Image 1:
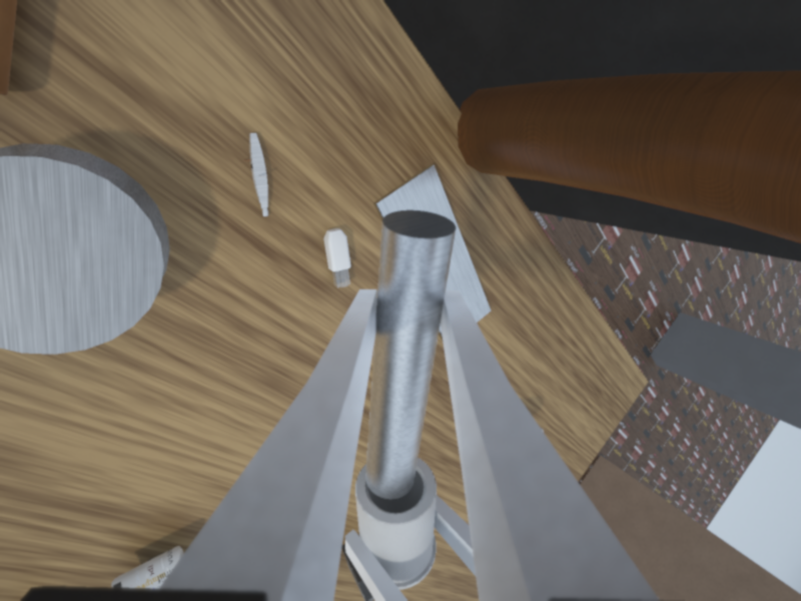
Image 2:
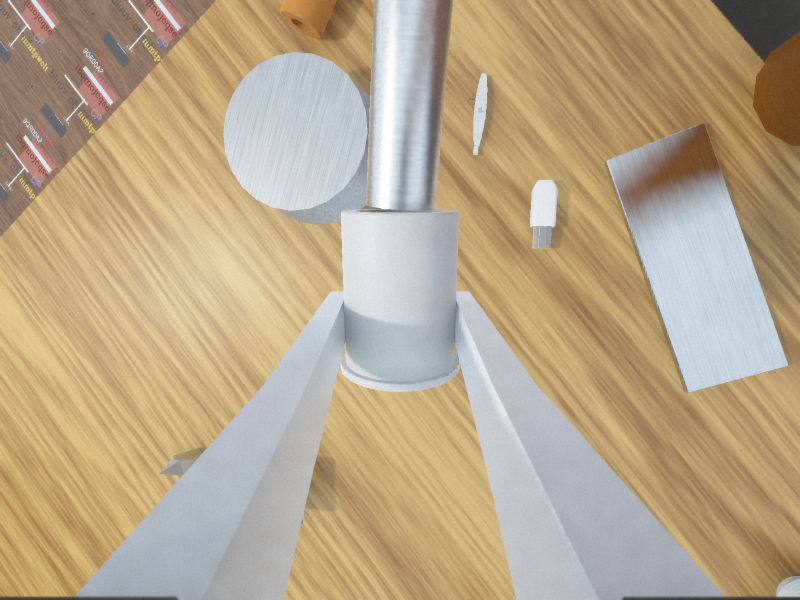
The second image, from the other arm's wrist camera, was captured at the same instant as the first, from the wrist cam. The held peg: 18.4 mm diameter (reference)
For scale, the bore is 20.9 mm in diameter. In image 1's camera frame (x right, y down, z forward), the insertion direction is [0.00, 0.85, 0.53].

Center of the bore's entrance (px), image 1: (395, 484)
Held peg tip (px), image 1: (390, 476)
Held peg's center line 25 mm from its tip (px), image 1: (395, 431)
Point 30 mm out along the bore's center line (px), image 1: (395, 429)
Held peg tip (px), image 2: (400, 206)
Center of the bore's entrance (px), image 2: (400, 210)
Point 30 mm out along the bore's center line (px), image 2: (400, 83)
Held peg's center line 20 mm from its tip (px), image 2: (405, 125)
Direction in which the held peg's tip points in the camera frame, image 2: [-0.06, 0.95, 0.30]
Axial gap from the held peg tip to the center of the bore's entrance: 1.0 mm
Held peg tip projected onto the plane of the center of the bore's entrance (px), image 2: (400, 210)
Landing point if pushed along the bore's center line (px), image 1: (390, 477)
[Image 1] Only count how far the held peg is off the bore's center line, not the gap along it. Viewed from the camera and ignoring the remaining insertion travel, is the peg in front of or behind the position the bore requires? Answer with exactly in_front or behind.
behind
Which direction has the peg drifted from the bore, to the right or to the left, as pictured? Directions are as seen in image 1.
It has drifted to the left.
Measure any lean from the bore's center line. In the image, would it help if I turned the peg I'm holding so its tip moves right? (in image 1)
Yes
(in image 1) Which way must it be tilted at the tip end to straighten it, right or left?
right
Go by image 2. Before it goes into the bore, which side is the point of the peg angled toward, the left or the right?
It's angled toward the left.
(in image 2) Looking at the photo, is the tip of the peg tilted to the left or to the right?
To the left.
